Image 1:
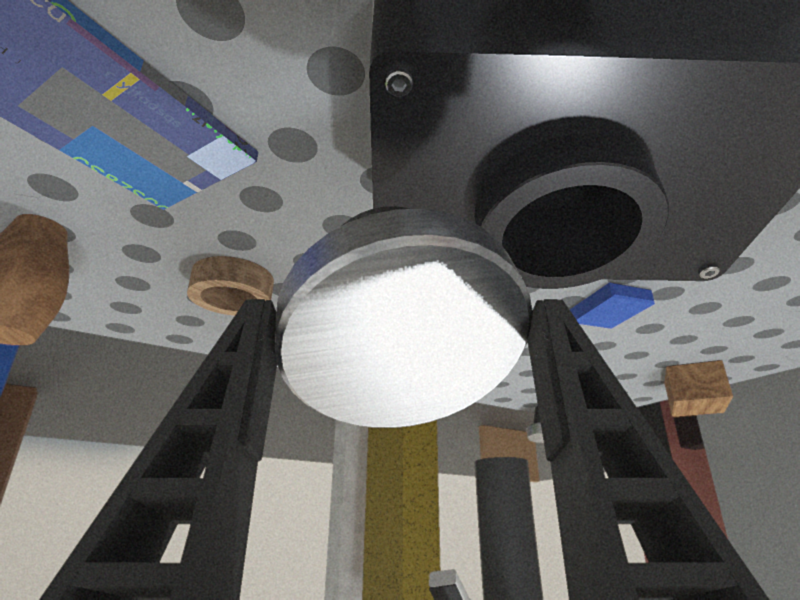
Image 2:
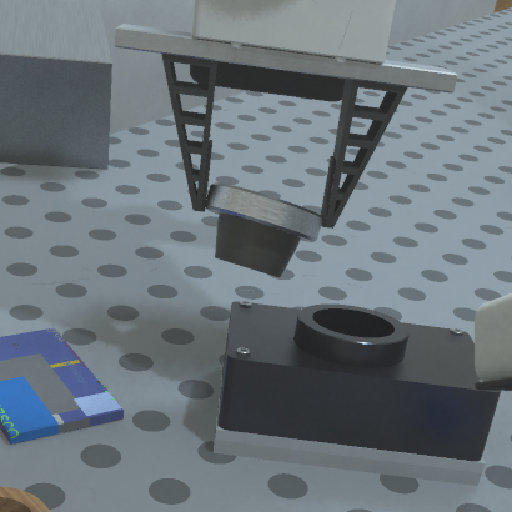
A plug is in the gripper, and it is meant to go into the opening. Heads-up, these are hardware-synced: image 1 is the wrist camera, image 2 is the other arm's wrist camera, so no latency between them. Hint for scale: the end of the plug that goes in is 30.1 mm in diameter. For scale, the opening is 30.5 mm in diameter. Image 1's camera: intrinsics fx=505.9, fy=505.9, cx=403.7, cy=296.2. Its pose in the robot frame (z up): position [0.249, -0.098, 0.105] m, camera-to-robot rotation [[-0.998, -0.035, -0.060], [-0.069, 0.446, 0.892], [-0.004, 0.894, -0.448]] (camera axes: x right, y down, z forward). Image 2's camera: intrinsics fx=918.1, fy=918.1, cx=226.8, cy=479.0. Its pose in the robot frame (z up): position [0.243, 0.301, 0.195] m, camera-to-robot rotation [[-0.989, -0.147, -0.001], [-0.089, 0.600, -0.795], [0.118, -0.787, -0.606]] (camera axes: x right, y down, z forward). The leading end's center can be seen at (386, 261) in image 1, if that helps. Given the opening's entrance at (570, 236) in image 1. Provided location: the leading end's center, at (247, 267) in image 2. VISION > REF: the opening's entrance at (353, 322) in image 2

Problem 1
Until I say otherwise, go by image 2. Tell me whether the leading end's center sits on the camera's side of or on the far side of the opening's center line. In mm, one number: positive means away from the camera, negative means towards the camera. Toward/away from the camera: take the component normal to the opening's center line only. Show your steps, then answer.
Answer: Image 2: leading end at (247, 267), opening at (353, 322)
Image 1: leading end at (386, 261), opening at (570, 236)
Let g be the gap along the axis, d the offset away from image 2's camera, and s the offset to the right in image 2
s ≈ -41.4 mm
In image 2 it looks 12.5 mm out along the axis: 0.95 g + 0.31 d + 0.02 s = 12.5
In image 1 it looks -4.4 mm out along the axis: 0.77 g - 0.55 d + 0.32 s = -4.4
Solving: g = 13.2 mm, d = 2.4 mm
Answer: 2.4
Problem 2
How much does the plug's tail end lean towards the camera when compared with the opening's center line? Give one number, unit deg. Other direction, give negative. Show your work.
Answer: If it were straight, the plug would be seen about 74° from end-on
It's seen about 90° from end-on
Its tail end leans 90 - 74 = 16° away from the camera, so its leading end points towards the camera
Answer: -16
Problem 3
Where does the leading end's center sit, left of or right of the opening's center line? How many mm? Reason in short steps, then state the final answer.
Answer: Leading end at (247, 267), opening at (353, 322)
Gap along the axis ≈ 13.3 mm
Pushed straight in, it lands at (242, 303)
Its miss has a component of 112.5 px left
Scale that way ≈ 2.72 px/mm
Offset = 112.5 / 2.72 = 41.4 mm
Answer: 41.4 mm left
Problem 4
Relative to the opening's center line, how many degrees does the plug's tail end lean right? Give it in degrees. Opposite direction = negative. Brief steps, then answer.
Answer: Leading end at (247, 267)
20 mm back along its center line: (263, 213)
If it were straight, that would be at (255, 212)
The difference has a component of 7.8 px right
At about 2.8 px/mm, that's 7.8 / 2.8 = 2.8 mm
Its tail end leans asin(2.8 / 20) = 8° that way, so its leading end points left
Answer: 8
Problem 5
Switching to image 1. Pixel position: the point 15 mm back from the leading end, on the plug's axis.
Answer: (399, 310)
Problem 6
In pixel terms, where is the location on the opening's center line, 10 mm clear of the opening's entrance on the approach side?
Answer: (579, 270)
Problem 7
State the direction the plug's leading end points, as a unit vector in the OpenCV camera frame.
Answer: [-0.17, -0.63, 0.76]
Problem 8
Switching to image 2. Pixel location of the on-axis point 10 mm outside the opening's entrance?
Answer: (358, 296)
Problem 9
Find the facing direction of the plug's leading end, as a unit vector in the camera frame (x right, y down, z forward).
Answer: [-0.29, 0.93, 0.22]
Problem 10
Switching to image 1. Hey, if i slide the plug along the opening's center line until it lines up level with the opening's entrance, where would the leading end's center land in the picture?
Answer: (388, 213)
